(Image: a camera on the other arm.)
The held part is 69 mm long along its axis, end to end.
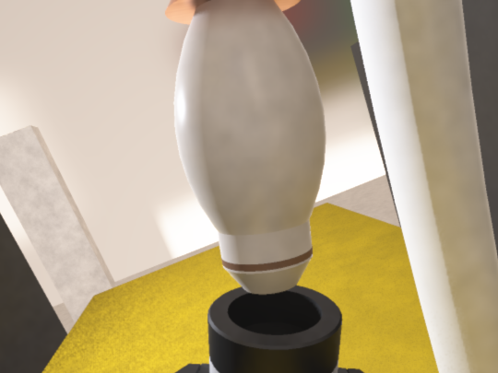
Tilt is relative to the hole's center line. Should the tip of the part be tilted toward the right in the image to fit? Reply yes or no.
no
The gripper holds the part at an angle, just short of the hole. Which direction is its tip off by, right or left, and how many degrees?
Right, 8 degrees
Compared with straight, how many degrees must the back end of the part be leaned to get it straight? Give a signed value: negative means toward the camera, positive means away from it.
-6°
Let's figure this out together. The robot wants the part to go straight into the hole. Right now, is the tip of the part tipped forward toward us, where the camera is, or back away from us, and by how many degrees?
Forward toward us, 6 degrees.
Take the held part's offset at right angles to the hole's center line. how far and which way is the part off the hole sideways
0.7 mm left
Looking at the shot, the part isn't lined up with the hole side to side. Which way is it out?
Left
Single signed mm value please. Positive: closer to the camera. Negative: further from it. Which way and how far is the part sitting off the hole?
2.8
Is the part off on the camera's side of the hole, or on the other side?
the camera's side
